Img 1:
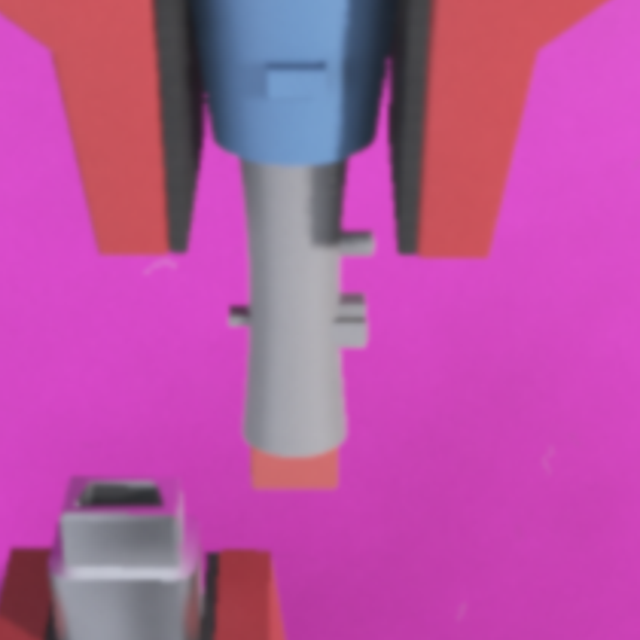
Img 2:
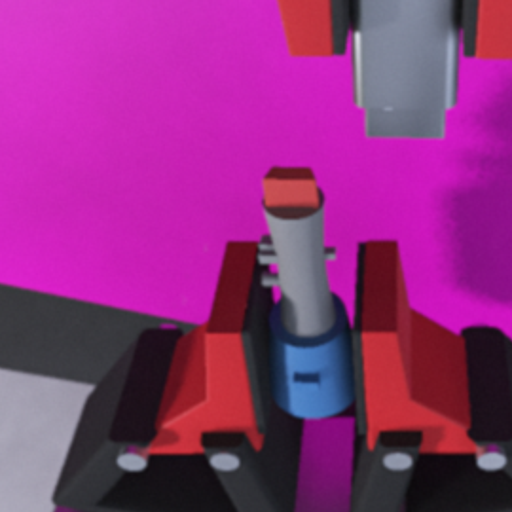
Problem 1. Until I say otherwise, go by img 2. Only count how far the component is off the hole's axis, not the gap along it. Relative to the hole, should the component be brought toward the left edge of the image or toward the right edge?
It should be brought toward the right edge.

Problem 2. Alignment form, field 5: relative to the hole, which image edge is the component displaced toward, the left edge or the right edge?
Left edge

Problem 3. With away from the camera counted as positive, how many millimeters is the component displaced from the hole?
-2.1 mm

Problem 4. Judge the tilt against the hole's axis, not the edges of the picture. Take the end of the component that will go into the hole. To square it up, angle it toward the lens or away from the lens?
Away from the lens

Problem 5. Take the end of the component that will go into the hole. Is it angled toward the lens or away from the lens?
Toward the lens
